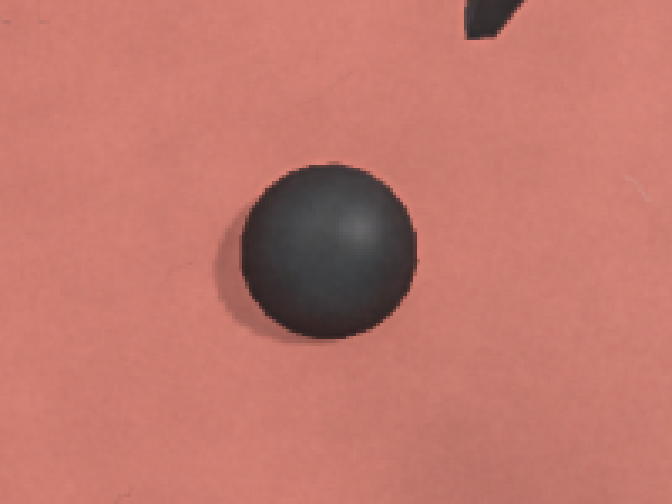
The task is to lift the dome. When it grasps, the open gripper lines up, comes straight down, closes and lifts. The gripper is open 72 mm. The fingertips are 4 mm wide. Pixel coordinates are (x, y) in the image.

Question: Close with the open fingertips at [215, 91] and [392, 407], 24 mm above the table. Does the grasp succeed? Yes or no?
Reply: No
